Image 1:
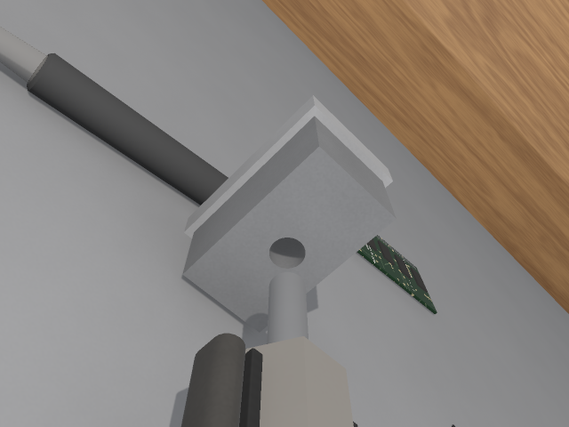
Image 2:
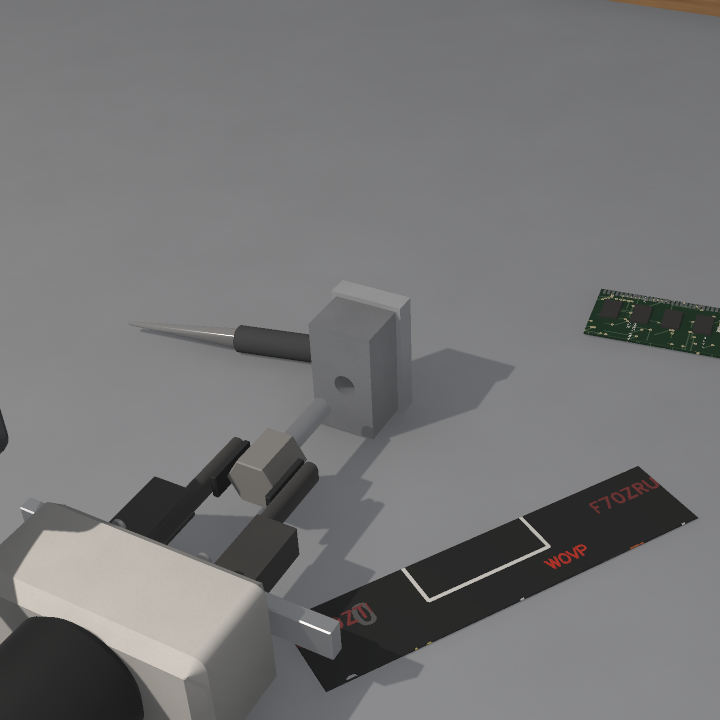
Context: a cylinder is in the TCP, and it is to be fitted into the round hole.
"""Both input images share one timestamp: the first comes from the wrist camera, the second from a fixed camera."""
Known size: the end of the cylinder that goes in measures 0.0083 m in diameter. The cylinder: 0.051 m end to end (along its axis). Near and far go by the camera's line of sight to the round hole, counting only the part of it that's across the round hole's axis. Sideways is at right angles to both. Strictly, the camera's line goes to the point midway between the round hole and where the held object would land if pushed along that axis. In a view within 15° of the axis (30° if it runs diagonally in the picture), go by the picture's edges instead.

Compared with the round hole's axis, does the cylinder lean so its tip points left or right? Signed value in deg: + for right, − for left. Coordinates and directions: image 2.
0
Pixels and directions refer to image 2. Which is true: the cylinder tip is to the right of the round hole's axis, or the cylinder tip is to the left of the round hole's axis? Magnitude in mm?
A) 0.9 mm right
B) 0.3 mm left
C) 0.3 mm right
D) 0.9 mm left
D
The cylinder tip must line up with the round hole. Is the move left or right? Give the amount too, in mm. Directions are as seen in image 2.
Right, 0.9 mm
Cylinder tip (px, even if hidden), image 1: [287, 285]
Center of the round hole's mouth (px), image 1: [287, 253]
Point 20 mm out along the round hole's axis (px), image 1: [288, 300]
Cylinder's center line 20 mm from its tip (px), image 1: [287, 344]
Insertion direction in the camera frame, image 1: [0.00, -0.46, 0.89]
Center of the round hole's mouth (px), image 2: [344, 385]
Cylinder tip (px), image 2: [323, 405]
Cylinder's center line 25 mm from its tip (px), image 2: [289, 443]
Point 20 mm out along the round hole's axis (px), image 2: [319, 413]
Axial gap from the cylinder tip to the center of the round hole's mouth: 15.6 mm
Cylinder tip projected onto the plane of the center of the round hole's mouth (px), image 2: [342, 384]
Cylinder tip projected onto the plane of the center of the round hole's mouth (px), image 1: [286, 250]
